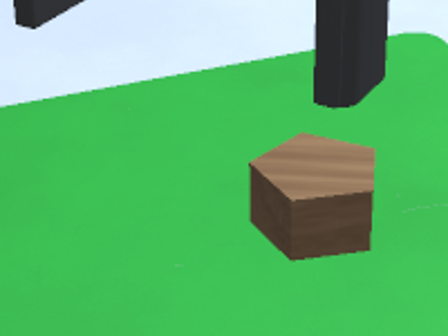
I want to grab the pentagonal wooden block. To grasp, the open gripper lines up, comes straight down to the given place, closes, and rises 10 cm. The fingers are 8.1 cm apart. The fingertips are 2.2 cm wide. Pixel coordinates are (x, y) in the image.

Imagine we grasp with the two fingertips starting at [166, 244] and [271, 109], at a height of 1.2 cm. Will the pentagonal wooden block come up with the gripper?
No.
